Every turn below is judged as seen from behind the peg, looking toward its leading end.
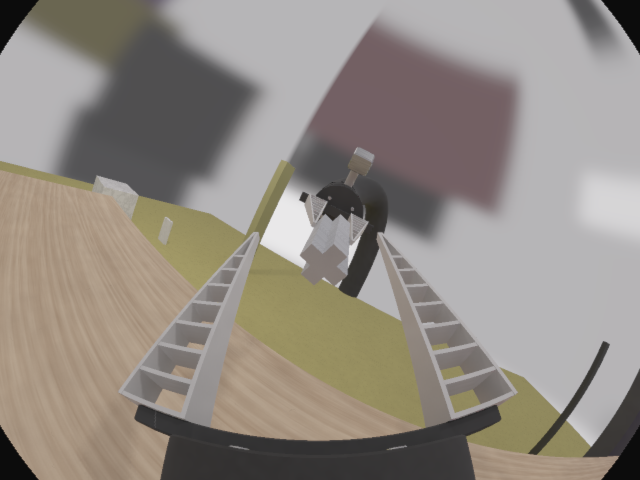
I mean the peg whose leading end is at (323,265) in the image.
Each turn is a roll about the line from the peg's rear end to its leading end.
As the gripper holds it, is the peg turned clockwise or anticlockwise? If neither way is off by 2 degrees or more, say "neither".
Anticlockwise
